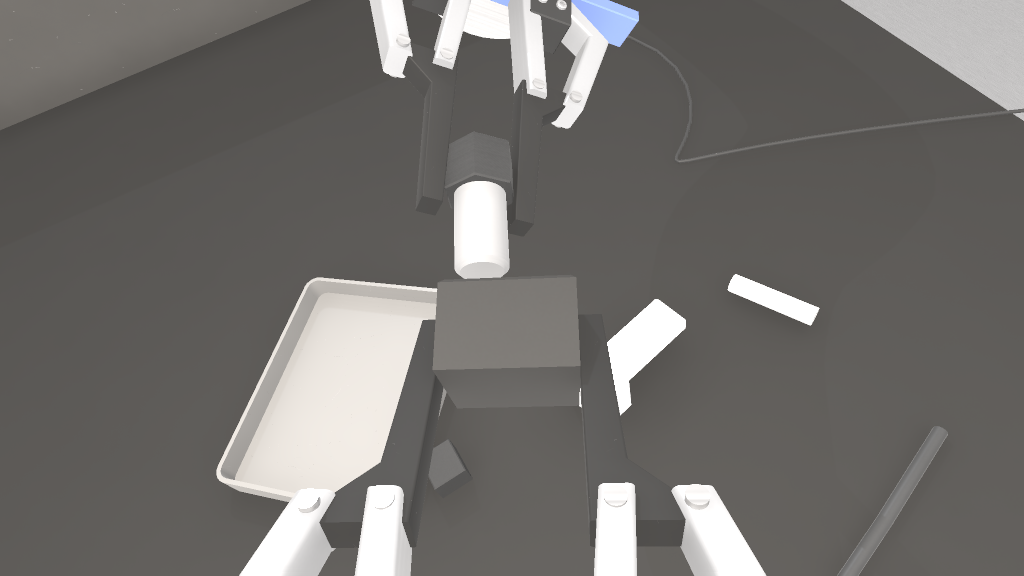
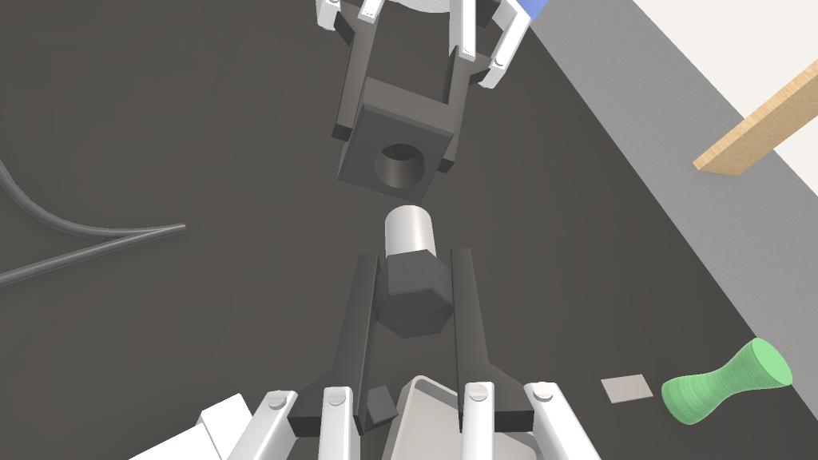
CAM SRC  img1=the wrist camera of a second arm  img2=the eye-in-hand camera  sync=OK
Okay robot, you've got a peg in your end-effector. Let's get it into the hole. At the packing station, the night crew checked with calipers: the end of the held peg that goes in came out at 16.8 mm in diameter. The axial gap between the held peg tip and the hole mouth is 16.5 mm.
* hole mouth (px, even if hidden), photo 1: (500, 306)
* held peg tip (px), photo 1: (482, 272)
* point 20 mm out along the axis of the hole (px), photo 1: (501, 243)
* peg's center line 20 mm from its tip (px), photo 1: (480, 216)
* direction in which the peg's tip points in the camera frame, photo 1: [0.05, 0.90, -0.43]
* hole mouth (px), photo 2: (400, 166)
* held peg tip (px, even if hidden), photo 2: (407, 220)
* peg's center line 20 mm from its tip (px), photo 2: (411, 258)
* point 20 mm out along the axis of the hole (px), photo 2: (400, 197)
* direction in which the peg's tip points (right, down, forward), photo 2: [-0.06, -0.64, 0.76]
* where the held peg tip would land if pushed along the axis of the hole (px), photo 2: (407, 194)
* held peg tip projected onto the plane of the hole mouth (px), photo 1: (481, 322)

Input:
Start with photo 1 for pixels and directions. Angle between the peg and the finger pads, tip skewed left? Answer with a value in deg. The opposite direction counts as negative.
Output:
-5

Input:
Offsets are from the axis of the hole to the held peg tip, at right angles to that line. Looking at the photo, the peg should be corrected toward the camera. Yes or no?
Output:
Yes

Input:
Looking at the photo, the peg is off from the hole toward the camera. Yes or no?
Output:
No

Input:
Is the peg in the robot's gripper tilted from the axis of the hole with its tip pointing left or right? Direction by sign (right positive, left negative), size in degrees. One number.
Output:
3

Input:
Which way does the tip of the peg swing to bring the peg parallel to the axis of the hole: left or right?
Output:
left

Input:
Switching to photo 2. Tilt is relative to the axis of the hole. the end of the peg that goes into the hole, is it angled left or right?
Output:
left

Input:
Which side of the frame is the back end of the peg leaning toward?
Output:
Right
